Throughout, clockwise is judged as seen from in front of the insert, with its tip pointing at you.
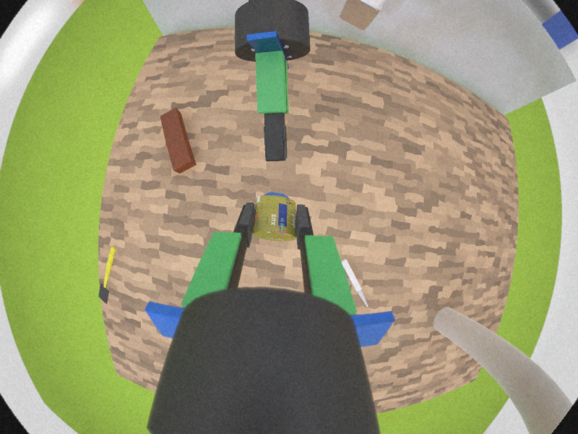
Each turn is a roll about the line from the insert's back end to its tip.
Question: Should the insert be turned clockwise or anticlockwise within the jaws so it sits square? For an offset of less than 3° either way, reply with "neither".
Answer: clockwise
